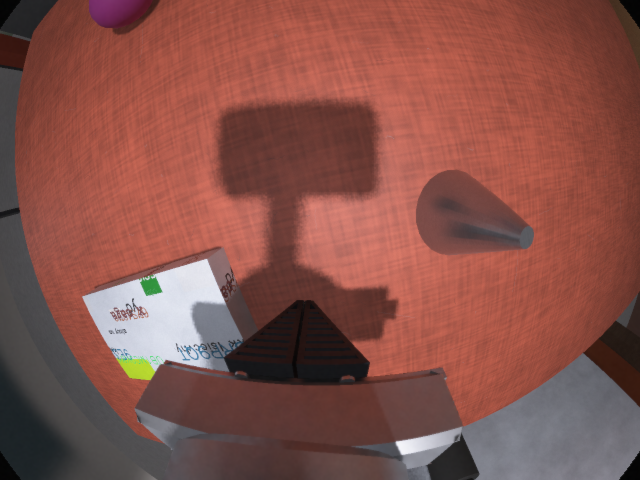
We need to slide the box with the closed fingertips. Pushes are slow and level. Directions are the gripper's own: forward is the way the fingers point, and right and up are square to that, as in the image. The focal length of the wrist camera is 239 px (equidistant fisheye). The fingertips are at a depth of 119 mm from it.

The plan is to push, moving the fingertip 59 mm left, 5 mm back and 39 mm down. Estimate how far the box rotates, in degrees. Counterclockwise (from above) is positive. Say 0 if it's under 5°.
-16
